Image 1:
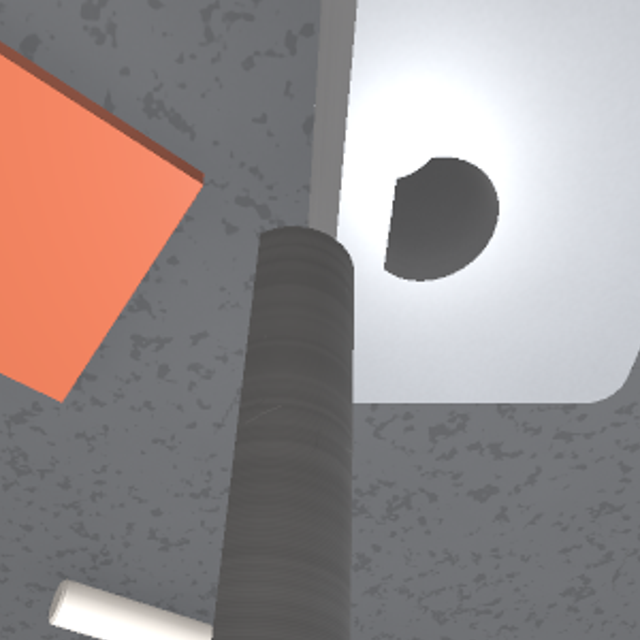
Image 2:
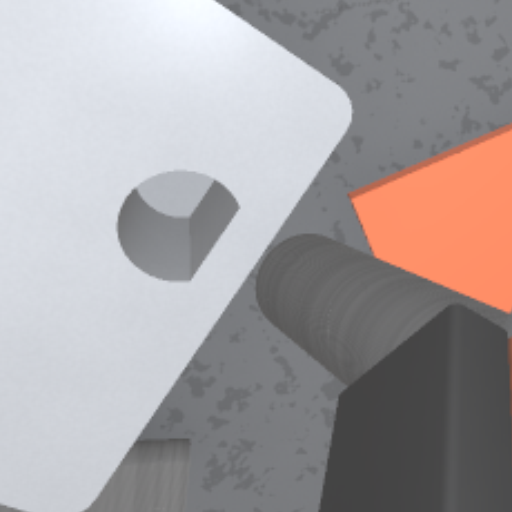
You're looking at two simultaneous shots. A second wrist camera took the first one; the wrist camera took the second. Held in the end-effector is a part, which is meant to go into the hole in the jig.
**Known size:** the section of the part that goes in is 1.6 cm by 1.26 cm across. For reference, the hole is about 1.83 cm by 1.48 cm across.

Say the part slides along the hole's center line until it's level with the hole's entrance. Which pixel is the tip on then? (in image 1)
[291, 245]

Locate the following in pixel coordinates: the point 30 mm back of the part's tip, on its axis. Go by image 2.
[388, 332]

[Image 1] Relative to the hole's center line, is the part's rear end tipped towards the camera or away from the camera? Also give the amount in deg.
Away, 11°

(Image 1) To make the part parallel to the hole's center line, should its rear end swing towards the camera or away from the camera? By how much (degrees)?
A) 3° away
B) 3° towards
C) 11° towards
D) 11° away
C

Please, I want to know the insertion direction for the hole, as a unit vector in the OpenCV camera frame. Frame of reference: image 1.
[0.01, -0.68, 0.74]

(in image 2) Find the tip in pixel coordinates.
[306, 283]

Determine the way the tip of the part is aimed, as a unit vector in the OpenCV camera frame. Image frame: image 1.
[0.10, -0.82, 0.56]

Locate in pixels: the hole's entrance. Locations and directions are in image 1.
[431, 222]

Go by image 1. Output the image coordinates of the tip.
[293, 274]

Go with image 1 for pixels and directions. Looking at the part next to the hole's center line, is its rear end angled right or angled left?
Left

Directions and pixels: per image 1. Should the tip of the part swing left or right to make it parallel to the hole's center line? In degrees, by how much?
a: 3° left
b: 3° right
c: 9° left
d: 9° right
c

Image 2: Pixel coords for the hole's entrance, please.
[182, 227]

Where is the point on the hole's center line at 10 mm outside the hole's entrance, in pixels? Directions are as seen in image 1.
[445, 257]

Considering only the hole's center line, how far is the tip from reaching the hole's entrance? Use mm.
8.2 mm

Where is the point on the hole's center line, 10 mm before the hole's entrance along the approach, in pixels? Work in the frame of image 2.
[181, 247]

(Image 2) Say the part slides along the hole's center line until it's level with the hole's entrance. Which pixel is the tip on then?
[299, 265]

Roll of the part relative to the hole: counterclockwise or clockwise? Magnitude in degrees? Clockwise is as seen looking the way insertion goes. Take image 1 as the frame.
0°

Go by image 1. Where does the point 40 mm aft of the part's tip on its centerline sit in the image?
[273, 541]

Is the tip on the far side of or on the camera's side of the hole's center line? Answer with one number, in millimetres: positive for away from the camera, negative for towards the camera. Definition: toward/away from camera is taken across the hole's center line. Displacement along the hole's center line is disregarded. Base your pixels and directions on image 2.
+10.6
